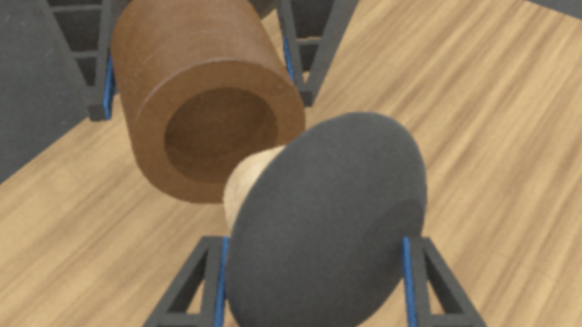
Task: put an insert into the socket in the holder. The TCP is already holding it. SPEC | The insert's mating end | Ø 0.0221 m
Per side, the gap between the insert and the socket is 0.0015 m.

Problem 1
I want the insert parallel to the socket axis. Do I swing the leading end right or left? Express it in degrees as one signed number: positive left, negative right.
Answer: -30
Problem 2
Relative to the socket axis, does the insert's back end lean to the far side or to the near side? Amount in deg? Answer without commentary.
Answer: 8° to the far side
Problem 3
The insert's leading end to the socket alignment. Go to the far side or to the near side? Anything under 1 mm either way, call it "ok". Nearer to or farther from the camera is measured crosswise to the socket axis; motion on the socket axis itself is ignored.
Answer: Far side
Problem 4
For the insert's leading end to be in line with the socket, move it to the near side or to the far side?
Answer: Far side
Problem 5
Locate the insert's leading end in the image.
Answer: (248, 185)
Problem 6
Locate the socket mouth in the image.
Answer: (222, 137)
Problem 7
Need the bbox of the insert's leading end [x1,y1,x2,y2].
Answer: [223, 154, 272, 215]
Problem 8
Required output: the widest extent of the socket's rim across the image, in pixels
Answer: 116
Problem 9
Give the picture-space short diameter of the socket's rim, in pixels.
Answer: 93
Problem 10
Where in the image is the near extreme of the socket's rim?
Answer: (204, 91)
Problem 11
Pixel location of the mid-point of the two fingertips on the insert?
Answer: (316, 244)
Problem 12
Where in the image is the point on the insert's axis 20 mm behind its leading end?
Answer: (328, 235)
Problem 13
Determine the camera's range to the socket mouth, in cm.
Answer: 16.3 cm
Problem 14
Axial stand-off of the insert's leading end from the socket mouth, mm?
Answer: 23.7 mm
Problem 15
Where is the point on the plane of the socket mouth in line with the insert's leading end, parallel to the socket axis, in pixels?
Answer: (221, 114)
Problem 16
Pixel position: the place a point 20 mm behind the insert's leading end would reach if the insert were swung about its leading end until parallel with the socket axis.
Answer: (276, 257)
